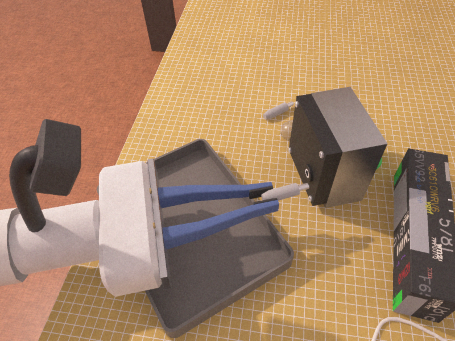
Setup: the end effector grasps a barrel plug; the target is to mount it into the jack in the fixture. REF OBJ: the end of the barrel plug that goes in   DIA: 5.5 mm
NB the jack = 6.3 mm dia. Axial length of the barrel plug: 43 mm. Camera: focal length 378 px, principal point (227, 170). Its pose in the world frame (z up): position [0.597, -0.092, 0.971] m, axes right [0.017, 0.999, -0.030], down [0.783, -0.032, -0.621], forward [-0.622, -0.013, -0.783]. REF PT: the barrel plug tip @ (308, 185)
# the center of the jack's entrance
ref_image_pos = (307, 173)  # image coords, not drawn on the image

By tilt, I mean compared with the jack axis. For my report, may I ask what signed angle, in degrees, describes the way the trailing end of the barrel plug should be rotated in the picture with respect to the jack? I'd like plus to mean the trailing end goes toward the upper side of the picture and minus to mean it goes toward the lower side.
+4°
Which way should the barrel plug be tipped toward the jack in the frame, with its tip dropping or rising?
dropping
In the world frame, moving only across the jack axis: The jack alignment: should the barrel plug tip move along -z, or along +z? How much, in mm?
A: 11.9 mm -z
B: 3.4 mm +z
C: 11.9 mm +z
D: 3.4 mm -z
A
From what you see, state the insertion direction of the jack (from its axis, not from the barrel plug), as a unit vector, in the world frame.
[-0.19, 0.98, 0.00]
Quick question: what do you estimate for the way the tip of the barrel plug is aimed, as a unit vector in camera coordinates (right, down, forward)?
[0.95, -0.25, 0.17]
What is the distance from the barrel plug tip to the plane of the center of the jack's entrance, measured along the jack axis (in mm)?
8.2
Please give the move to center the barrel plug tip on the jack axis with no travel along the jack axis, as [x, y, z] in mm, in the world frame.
[-21.5, -4.2, -11.9]
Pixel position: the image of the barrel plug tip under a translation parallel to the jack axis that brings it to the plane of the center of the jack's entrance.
(317, 183)
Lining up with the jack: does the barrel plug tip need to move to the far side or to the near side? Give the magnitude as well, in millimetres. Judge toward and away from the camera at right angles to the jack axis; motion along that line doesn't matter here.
Unclear from this view: somewhere between 13.0 mm to the far side and 26.0 mm to the far side. I'd look again from closer, or from another side.
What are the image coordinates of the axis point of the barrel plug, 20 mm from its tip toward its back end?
(287, 191)
